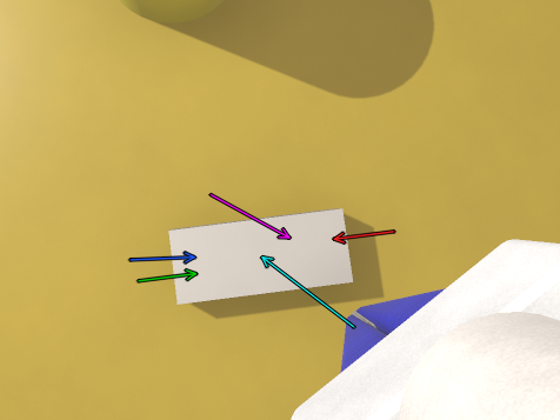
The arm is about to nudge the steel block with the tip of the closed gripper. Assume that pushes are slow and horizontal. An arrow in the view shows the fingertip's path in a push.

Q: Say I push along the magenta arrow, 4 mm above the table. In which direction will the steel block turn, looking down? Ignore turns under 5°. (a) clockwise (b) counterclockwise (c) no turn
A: a
